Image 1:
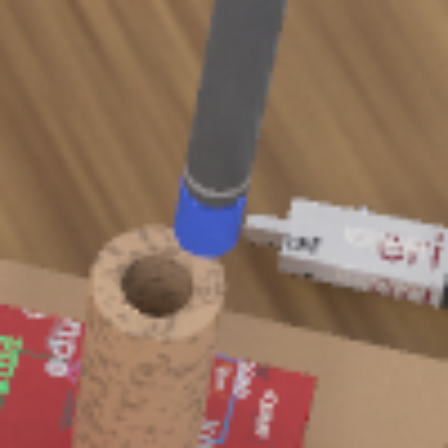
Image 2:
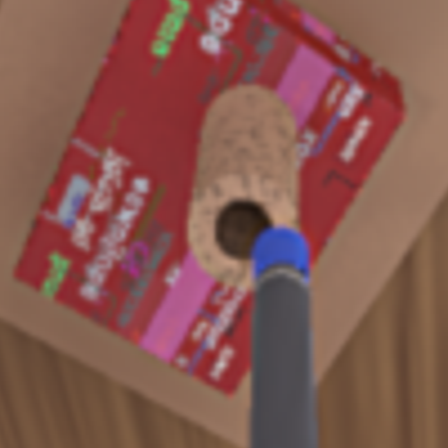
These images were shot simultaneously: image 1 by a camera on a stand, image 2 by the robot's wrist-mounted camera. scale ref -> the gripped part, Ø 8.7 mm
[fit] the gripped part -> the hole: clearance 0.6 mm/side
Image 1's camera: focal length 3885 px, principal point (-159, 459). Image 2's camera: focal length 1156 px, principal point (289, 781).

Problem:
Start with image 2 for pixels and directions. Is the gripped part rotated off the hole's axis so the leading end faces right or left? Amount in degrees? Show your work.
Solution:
Leading end at (280, 252)
50 mm back along its center line: (283, 421)
If it were straight, that would be at (279, 414)
The difference has a component of 4.7 px right
At about 7.78 px/mm, that's 4.7 / 7.78 = 0.6 mm
Its tail end leans asin(0.6 / 50) = 1° that way, so its leading end points left
=> 1° left
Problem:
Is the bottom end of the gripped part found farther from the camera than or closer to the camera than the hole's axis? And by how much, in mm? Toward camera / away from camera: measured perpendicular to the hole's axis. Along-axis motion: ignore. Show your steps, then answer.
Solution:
Image 2: leading end at (280, 252), hole at (243, 233)
Image 1: leading end at (205, 233), hole at (157, 283)
Let g be the gap along the axis, d the offset away from image 2's camera, and s the offset to the right in image 2
s ≈ 6.1 mm
In image 2 it looks 2.2 mm out along the axis: 0.37 g + 0.93 d - 0.04 s = 2.2
In image 1 it looks 7.4 mm out along the axis: 0.53 g - 0.78 d + 0.32 s = 7.4
Solving: g = 8.9 mm, d = -0.9 mm
=> 0.9 mm closer
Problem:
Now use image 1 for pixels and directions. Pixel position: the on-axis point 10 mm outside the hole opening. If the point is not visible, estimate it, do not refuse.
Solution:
(163, 243)
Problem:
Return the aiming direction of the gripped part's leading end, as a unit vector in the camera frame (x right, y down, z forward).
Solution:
[-0.02, 0.47, 0.88]
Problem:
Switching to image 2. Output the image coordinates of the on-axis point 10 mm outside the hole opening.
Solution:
(241, 259)
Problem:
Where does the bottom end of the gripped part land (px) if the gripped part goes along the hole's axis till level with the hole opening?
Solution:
(281, 229)
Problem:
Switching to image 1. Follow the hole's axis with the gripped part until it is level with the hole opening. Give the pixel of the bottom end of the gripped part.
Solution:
(199, 268)
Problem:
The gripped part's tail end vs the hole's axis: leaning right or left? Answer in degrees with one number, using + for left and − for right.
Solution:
-1
